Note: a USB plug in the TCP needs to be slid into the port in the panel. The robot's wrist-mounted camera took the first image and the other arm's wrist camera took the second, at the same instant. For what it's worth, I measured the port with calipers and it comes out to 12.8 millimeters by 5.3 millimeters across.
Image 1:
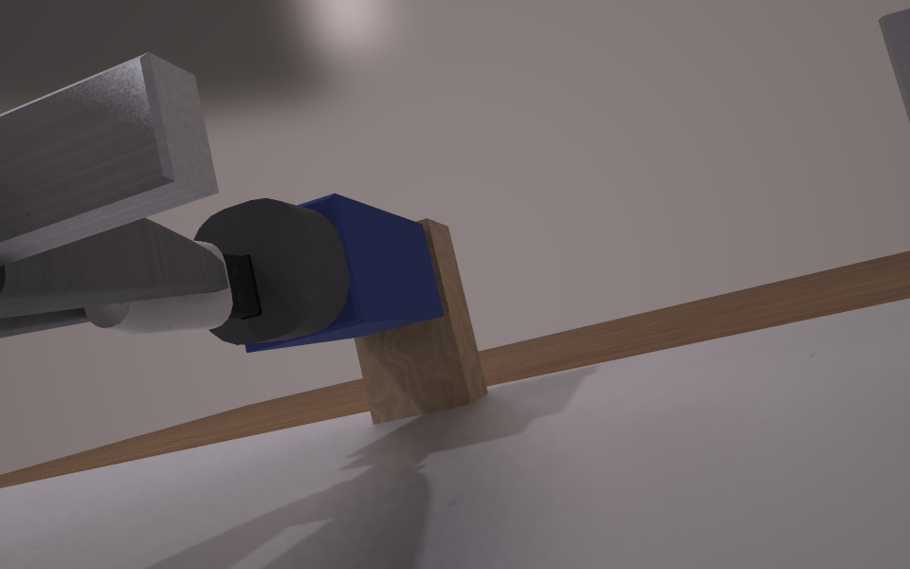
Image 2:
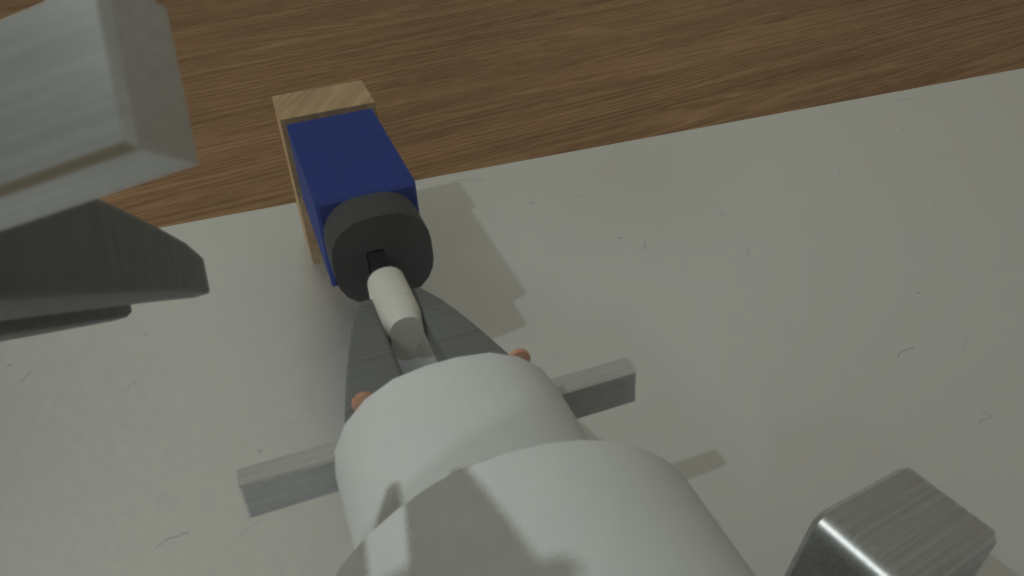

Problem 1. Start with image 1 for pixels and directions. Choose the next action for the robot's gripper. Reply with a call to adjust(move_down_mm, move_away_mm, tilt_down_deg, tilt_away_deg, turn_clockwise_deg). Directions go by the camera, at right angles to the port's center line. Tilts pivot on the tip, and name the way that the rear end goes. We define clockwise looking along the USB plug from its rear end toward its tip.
adjust(0.0, -0.1, 0, 0, 0)

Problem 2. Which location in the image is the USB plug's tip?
x=244, y=287

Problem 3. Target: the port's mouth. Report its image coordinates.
x=245, y=287

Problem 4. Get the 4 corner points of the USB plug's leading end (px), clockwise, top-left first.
x=229, y=261, x=248, y=256, x=259, y=313, x=241, y=318

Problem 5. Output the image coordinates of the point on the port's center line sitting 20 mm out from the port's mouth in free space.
x=178, y=285

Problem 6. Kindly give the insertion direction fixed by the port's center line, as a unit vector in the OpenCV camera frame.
[0.27, 0.02, 0.96]

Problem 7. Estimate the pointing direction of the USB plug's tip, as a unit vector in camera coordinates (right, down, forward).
[0.27, 0.02, 0.96]

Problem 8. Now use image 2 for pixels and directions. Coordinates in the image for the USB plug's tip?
x=378, y=269

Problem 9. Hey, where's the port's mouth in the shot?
x=378, y=268

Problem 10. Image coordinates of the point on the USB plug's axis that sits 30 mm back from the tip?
x=402, y=326

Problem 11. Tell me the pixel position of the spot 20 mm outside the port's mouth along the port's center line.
x=394, y=305

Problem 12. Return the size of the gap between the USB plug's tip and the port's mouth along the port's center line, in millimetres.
0.2 mm

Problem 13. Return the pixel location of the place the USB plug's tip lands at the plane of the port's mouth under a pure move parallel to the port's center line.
x=377, y=268

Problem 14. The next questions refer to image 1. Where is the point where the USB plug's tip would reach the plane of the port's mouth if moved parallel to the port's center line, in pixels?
x=245, y=287
